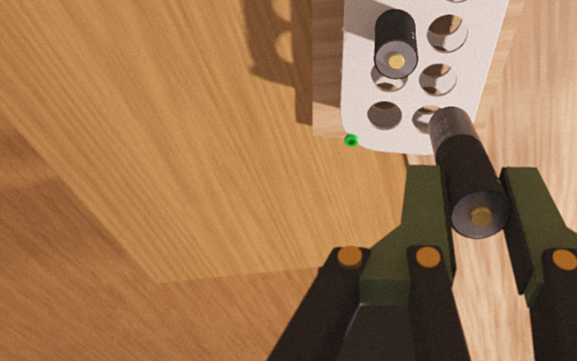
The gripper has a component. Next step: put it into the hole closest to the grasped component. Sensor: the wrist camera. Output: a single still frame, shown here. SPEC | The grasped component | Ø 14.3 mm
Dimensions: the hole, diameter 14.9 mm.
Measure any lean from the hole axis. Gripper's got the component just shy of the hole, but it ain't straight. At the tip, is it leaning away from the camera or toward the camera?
Away

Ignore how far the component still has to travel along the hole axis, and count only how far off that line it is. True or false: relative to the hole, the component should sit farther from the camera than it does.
True

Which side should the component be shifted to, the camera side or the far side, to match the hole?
The far side, 1.6 mm.

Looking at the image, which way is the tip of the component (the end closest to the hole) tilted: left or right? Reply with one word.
left

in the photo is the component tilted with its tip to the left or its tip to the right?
left

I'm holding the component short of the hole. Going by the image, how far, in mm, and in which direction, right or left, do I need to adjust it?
1.3 mm, left
